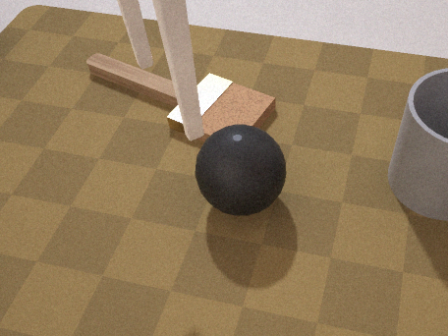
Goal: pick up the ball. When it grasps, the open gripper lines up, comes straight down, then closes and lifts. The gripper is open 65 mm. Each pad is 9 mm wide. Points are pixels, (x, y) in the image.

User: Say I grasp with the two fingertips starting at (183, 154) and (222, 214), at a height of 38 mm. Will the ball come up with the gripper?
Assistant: No.
